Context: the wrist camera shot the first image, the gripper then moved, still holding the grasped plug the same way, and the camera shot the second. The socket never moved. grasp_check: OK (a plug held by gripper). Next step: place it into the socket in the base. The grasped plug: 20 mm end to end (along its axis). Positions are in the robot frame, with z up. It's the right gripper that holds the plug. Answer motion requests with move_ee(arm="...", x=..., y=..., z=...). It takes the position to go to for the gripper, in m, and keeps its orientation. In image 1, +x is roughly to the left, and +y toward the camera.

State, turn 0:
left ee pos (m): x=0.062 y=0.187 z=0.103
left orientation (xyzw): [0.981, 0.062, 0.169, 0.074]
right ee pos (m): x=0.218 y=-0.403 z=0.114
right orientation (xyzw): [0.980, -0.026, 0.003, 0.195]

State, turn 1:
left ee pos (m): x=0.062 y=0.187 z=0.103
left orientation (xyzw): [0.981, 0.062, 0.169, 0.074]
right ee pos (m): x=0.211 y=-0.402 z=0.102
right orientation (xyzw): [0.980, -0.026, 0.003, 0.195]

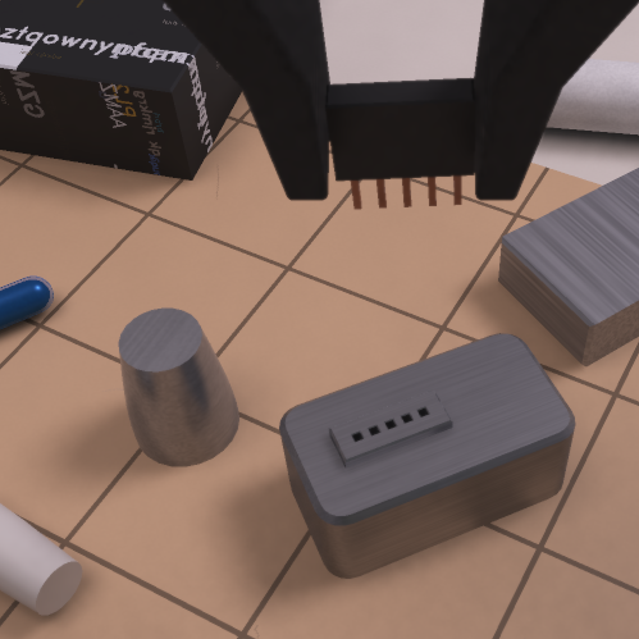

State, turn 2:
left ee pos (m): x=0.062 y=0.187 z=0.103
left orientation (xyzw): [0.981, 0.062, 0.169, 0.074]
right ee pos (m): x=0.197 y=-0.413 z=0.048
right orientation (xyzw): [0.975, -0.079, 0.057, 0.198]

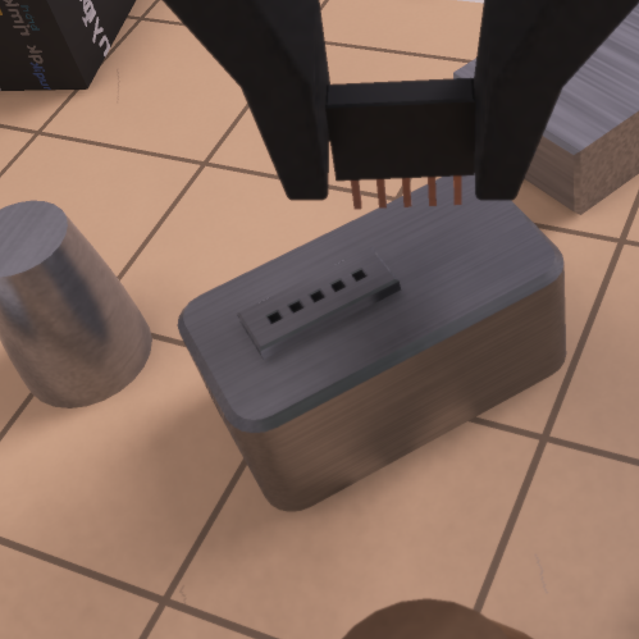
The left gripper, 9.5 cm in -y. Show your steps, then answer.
Now at x=0.062 y=0.187 z=0.103
Move by x=0.000 y=-0.095 z=0.000
x: 0.062 + 0.000 = 0.062
y: 0.187 - 0.095 = 0.092
z: 0.103 + 0.000 = 0.103
Final answer: move_ee(arm="left", x=0.062, y=0.092, z=0.103)
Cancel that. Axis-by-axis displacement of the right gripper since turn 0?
x=-0.021 y=-0.010 z=-0.066
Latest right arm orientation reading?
[0.975, -0.079, 0.057, 0.198]
